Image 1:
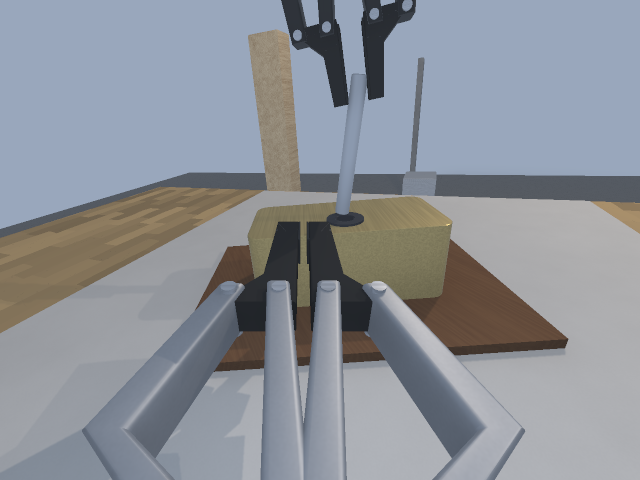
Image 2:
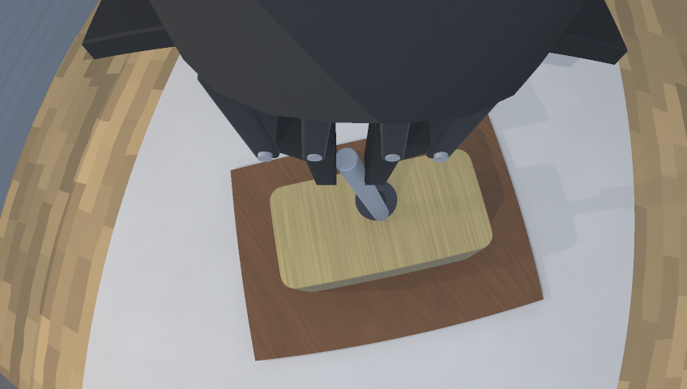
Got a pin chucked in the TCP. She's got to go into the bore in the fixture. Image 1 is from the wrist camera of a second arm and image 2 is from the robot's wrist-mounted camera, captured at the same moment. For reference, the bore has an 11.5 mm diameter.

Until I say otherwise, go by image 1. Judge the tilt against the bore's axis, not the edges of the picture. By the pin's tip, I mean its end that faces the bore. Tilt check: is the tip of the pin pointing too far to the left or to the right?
left

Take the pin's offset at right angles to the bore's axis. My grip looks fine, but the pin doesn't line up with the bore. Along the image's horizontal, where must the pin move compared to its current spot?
To the right of it.

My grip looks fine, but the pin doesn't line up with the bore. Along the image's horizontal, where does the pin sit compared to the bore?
To the left of it.

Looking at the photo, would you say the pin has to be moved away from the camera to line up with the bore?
No
